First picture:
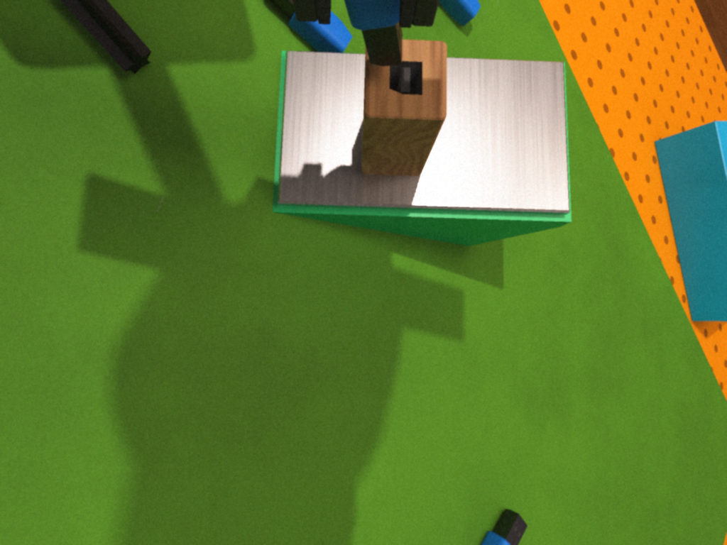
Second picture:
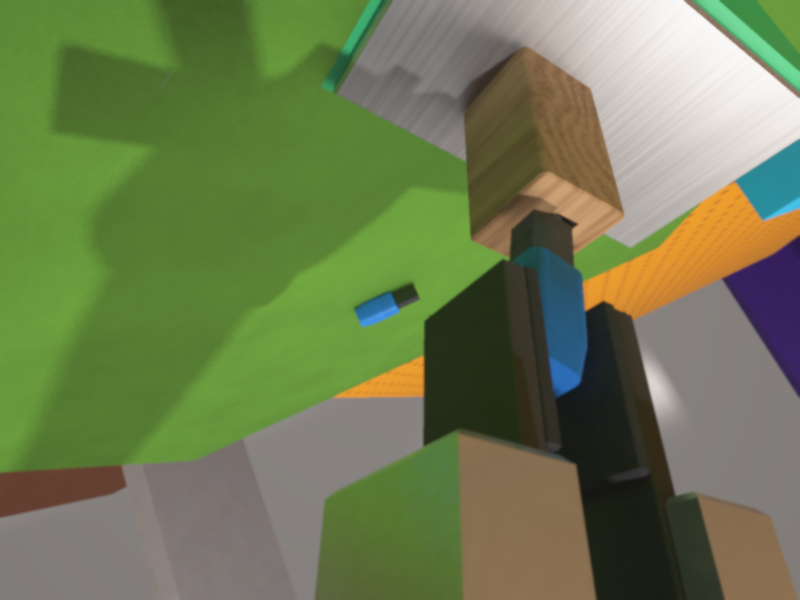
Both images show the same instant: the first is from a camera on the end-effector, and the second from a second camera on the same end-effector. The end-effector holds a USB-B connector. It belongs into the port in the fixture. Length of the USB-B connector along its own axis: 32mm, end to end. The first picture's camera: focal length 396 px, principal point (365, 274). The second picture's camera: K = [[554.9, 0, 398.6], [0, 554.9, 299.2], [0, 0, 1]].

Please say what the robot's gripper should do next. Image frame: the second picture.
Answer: Tilt the USB-B connector's tail end 5° to the right and 13° away from the viewer, pivoting on its tip. Shift the USB-B connector 1 mm to the right and 6 mm away from the viewer. Then slide it straight in.
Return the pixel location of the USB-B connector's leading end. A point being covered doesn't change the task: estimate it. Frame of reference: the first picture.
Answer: (386, 51)
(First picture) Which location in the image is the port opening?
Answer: (406, 77)
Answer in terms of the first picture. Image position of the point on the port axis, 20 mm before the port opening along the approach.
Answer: (419, 12)
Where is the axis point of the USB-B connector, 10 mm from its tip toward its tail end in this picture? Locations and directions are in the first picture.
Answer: (379, 15)
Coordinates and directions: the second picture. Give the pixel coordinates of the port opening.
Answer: (545, 229)
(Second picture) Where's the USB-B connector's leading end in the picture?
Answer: (538, 229)
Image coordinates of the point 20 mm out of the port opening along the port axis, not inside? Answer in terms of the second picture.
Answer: (560, 322)
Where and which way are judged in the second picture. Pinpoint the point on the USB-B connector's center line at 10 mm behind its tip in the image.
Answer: (538, 268)
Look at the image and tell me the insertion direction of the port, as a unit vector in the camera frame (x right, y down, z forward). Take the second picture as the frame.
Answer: [0.03, -0.83, 0.56]
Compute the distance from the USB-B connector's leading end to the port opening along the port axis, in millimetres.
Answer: 5
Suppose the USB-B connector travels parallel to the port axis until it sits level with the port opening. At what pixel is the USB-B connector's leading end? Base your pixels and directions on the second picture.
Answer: (535, 208)
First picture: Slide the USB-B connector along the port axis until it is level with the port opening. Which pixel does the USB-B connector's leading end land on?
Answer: (384, 65)
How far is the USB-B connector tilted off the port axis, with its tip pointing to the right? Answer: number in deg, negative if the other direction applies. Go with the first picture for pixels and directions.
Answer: +13
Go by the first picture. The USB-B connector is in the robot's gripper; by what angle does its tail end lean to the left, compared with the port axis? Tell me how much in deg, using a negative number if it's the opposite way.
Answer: +13
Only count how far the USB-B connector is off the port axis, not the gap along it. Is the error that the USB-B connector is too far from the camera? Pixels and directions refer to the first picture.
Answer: Yes
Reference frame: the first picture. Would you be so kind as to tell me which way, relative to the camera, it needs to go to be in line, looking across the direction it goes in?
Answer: Toward the camera
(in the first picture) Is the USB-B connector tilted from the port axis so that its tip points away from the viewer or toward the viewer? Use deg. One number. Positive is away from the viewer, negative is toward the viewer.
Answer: -3
